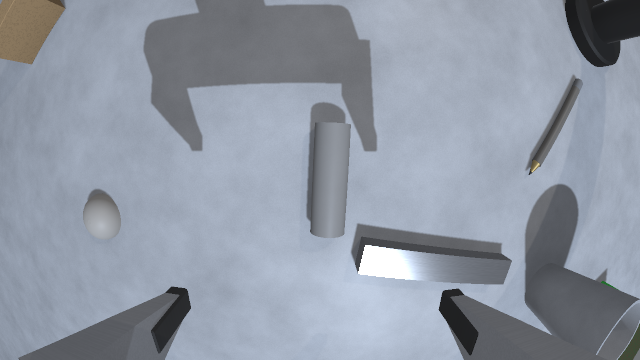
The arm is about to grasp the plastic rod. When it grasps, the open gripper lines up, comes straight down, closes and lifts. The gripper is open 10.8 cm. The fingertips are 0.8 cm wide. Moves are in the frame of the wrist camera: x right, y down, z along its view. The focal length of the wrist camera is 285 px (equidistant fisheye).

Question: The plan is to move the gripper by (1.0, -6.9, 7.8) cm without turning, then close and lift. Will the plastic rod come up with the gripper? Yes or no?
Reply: Yes

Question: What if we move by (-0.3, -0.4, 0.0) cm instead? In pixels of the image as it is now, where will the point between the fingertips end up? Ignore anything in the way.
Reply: (307, 298)

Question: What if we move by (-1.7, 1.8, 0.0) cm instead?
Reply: (275, 342)

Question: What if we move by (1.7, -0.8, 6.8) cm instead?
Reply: (343, 250)

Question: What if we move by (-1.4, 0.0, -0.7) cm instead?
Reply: (276, 314)
